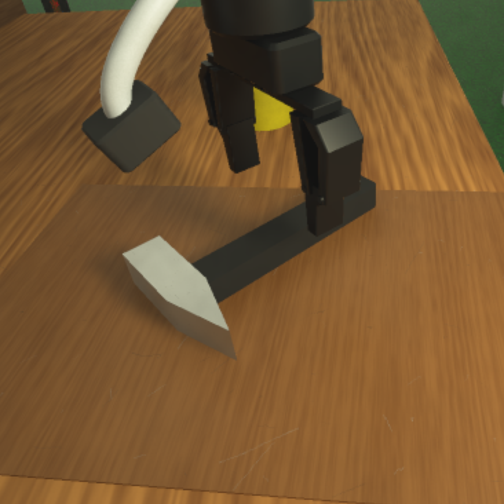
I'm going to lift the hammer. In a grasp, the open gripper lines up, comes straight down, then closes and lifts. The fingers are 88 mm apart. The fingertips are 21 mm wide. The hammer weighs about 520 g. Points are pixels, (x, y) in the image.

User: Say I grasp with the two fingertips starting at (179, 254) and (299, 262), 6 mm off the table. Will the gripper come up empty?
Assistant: Yes
